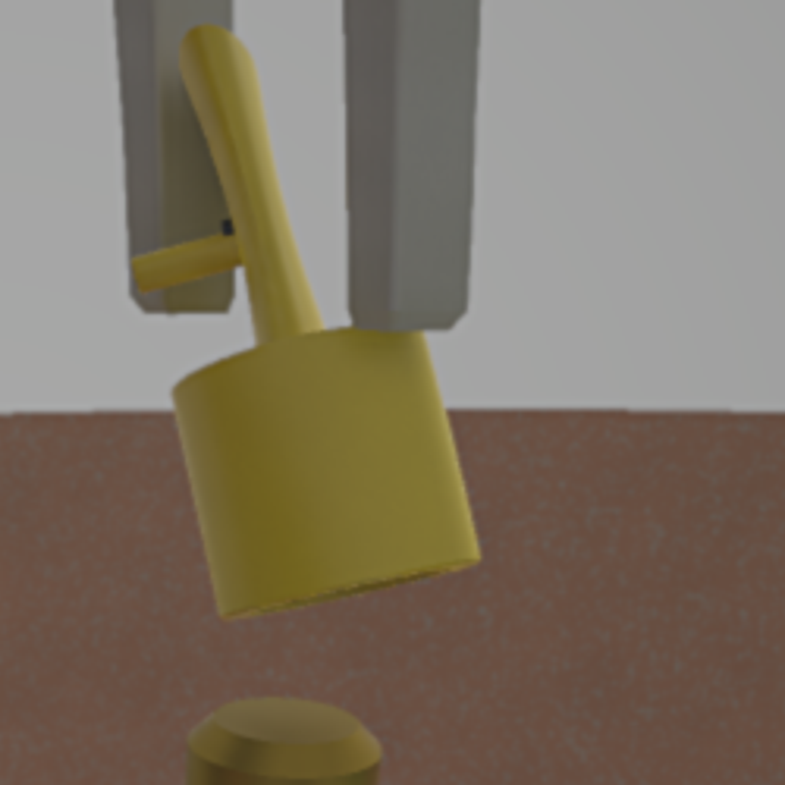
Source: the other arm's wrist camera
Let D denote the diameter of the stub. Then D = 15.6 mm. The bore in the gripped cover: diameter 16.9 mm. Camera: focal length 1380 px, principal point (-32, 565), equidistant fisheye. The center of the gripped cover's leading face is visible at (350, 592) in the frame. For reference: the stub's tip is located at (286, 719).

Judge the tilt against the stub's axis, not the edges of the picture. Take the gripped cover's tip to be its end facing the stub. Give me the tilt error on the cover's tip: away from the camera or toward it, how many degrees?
Toward the camera, 15°

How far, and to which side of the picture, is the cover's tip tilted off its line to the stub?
16° to the right

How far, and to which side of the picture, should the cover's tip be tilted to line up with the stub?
16° to the left

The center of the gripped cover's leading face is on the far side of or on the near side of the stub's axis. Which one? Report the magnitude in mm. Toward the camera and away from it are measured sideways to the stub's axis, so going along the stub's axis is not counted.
4.3 mm to the far side

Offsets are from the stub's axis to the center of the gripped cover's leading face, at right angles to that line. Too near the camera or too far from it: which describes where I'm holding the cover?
Too far from it.

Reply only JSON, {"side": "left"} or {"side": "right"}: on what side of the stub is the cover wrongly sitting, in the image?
{"side": "right"}

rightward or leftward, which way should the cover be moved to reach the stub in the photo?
leftward

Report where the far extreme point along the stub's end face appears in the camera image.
(289, 698)

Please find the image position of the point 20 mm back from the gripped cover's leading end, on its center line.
(295, 351)

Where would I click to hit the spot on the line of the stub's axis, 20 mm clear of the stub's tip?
(302, 466)

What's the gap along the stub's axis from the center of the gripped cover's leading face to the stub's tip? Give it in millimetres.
9.6 mm

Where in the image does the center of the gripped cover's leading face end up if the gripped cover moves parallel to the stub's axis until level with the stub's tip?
(341, 707)
